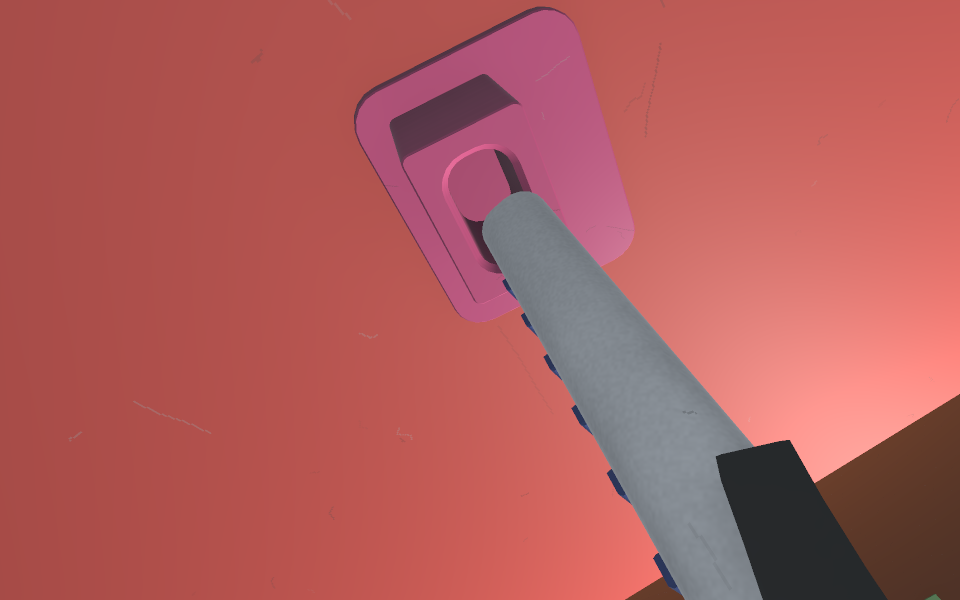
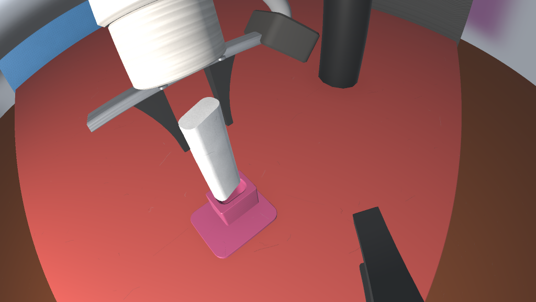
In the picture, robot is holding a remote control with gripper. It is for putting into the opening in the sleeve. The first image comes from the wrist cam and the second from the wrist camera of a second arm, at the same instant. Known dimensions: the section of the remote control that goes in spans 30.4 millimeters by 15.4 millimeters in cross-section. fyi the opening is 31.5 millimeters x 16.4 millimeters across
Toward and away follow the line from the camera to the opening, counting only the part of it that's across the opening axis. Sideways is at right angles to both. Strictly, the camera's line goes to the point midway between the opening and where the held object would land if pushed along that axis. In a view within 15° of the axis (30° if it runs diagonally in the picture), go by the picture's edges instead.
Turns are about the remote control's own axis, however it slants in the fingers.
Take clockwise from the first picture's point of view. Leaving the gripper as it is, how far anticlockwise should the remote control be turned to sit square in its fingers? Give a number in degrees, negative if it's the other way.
-17

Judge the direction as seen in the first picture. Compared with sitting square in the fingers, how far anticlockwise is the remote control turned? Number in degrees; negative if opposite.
17
